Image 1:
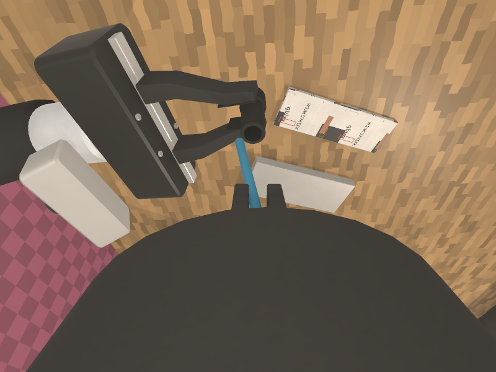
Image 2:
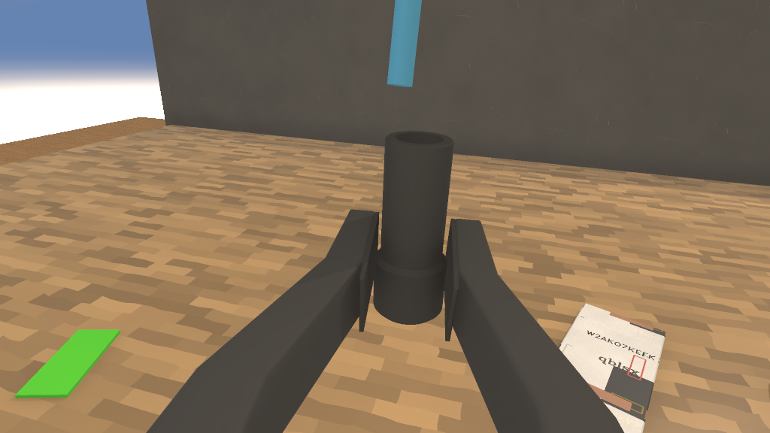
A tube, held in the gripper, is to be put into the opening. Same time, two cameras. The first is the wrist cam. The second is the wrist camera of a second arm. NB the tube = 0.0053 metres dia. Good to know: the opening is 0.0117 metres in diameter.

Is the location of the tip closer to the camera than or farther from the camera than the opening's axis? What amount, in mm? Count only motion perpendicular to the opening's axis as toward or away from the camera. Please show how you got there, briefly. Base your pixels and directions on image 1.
Image 1: tip at (239, 141), opening at (252, 133)
Image 2: tip at (399, 85), opening at (419, 137)
Let g be the gap along the axis, d the offset away from image 1's camera, and s the offset to the right in image 1
s ≈ -8.3 mm
In image 1 it looks 4.4 mm out along the axis: 0.56 g + 0.83 d + 0.03 s = 4.4
In image 2 it looks 10.5 mm out along the axis: 0.98 g - 0.06 d + 0.21 s = 10.5
Solving: g = 12.3 mm, d = -2.7 mm
Final answer: Closer, 2.7 mm

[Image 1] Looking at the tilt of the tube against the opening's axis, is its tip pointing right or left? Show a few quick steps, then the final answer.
Tip at (239, 141)
50 mm back along its center line: (254, 201)
If it were straight, that would be at (236, 202)
The difference has a component of 18.3 px right
At about 2.07 px/mm, that's 18.3 / 2.07 = 8.8 mm
Its back end leans asin(8.8 / 50) = 10° that way, so its tip points left
Final answer: Left
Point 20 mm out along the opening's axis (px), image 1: (253, 153)
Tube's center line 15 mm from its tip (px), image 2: (407, 8)
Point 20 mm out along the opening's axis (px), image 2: (426, 46)
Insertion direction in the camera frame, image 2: [-0.04, 0.92, 0.40]
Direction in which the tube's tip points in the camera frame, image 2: [-0.10, 0.97, 0.24]
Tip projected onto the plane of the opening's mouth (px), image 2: (396, 143)
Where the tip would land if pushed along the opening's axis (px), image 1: (239, 129)

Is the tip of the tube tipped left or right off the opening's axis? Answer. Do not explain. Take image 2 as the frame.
Left

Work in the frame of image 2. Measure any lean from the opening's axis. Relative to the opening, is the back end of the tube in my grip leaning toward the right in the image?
Yes
